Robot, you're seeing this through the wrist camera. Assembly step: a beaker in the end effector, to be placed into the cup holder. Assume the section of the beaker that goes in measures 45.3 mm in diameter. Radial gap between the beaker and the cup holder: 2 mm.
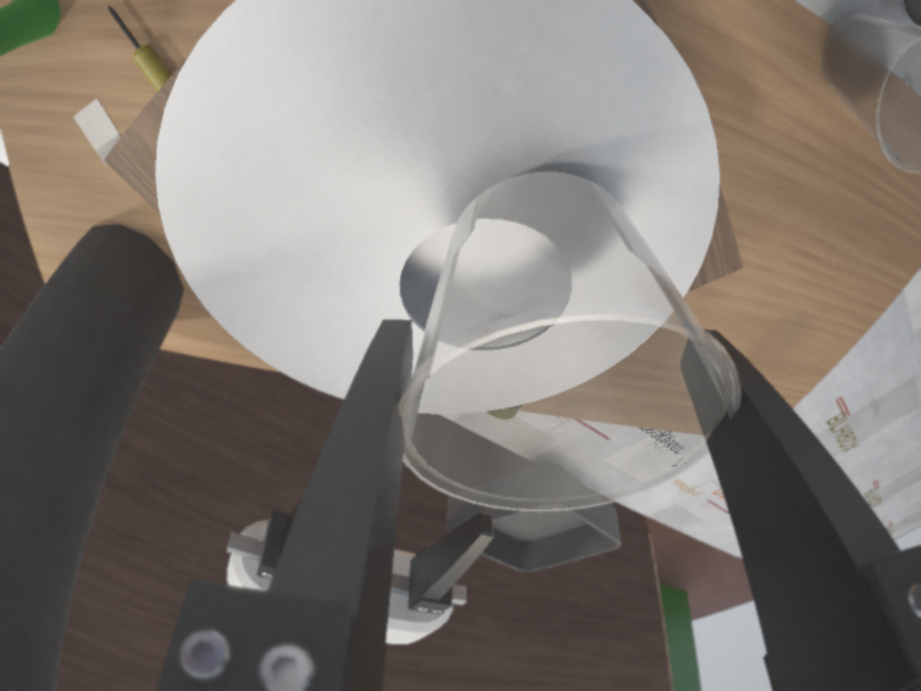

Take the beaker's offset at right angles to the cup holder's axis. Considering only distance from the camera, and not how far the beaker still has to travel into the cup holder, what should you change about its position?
Move it farther from the camera
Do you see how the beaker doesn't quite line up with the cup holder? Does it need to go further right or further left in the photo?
It needs to go further left.
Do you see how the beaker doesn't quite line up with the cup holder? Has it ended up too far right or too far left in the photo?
It's ended up too far right.
